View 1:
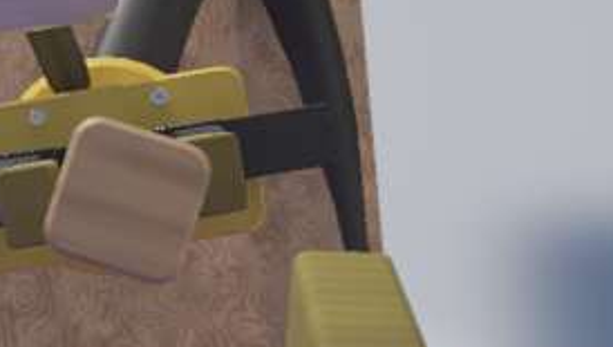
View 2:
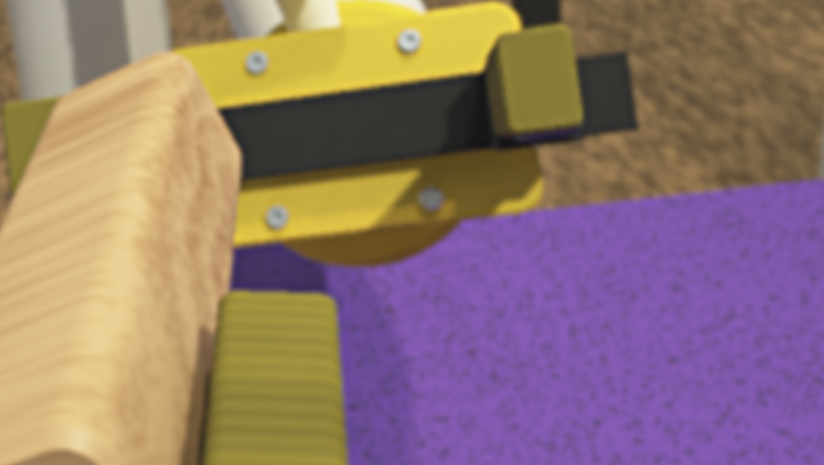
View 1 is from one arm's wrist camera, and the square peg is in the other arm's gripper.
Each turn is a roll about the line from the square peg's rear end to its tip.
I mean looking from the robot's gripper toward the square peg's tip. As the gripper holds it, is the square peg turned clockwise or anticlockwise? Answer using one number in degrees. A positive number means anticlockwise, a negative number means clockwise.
27
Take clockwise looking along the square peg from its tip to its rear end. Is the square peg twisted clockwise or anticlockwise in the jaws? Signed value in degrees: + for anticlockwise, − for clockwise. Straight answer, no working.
-27
